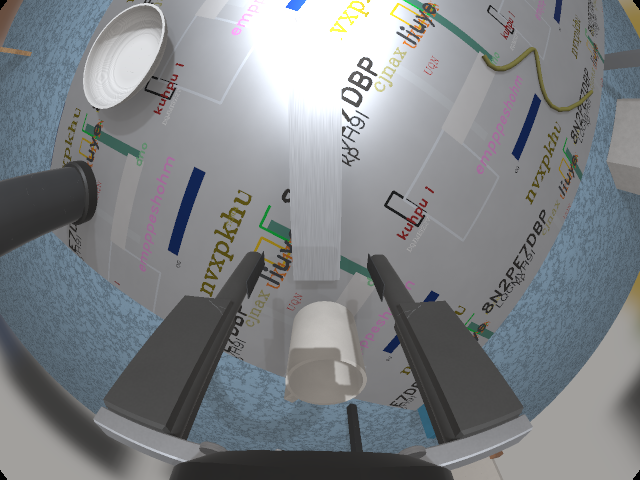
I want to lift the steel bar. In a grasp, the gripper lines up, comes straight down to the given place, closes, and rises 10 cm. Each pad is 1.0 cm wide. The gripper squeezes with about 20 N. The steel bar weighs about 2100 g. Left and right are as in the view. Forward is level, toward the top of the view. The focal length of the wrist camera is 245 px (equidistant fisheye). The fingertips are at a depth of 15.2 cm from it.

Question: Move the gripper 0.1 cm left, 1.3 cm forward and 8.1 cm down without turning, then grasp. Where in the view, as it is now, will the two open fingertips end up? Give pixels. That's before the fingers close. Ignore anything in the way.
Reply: (280, 212) and (350, 213)

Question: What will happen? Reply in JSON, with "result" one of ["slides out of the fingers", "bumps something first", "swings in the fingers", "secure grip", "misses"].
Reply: {"result": "swings in the fingers"}

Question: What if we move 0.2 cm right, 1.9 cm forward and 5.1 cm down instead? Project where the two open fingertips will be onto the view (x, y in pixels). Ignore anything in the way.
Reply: (278, 211) and (358, 213)

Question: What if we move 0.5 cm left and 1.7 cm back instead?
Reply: (259, 282) and (358, 284)
